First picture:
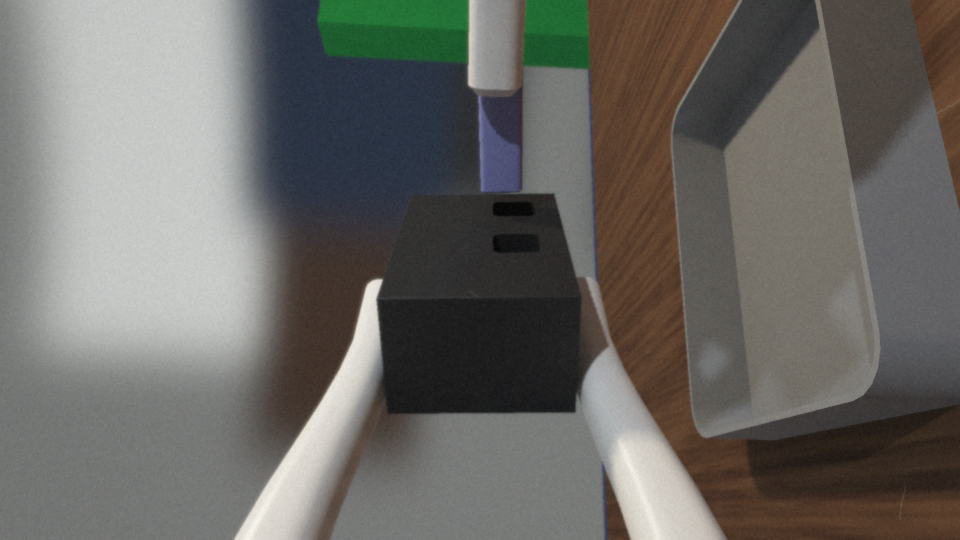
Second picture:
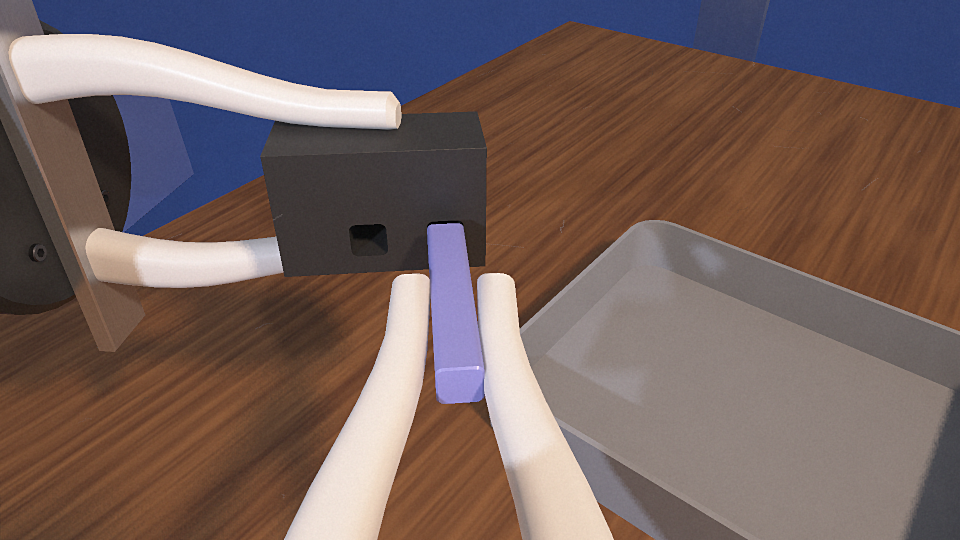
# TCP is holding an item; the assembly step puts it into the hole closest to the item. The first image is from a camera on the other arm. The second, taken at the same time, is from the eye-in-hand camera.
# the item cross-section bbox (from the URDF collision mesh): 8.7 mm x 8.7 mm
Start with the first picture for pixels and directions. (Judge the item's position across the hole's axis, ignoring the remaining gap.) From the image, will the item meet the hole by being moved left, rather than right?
No
